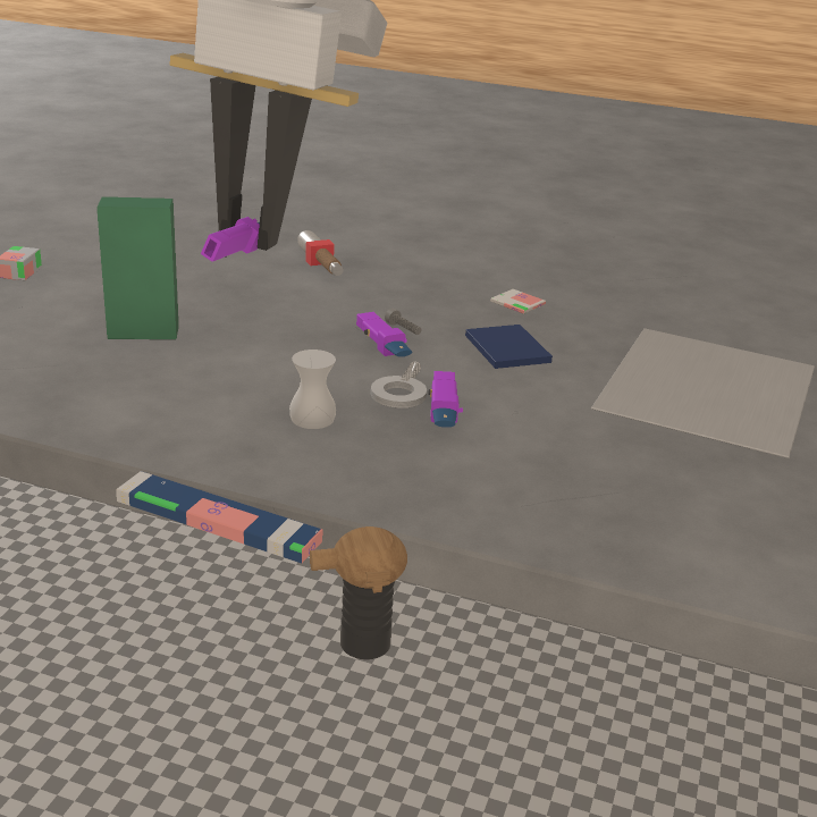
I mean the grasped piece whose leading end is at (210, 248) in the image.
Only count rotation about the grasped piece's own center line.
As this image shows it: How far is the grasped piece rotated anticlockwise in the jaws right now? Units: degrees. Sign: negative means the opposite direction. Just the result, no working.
-18
